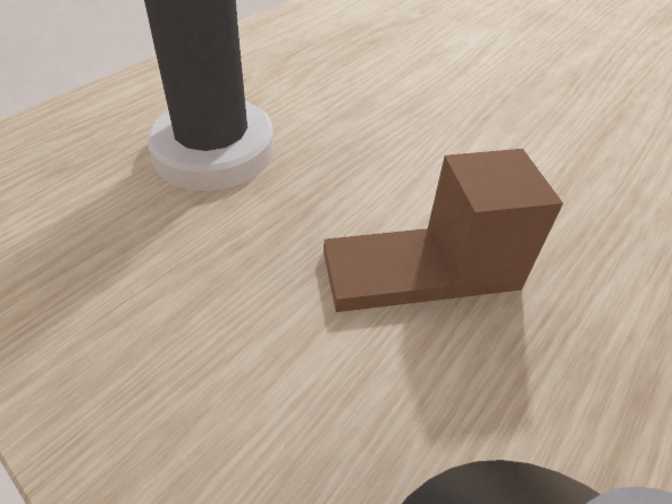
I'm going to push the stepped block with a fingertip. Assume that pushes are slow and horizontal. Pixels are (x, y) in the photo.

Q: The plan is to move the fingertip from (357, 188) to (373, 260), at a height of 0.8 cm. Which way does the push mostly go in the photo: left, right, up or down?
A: down

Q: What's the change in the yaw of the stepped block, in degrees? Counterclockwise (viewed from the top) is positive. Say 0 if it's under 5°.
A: 19
